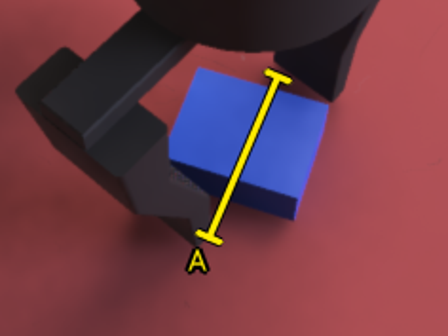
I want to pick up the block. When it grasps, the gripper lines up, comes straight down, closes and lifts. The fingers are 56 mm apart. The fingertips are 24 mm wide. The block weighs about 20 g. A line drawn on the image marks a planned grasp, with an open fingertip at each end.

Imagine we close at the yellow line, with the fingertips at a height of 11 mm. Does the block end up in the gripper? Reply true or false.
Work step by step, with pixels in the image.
Open fingertips: [209, 237] and [278, 76]
Way in: clear.
The fingers overlap it by 6 mm from their tips.
Width at the pads: 31 mm
Once gripped, the pads press on it head-on.
Weight: about 20 g
Center of mass: [245, 143], 1 mm horizontally from the middle of where it's gripped
The pads can hold that.
Answer: true
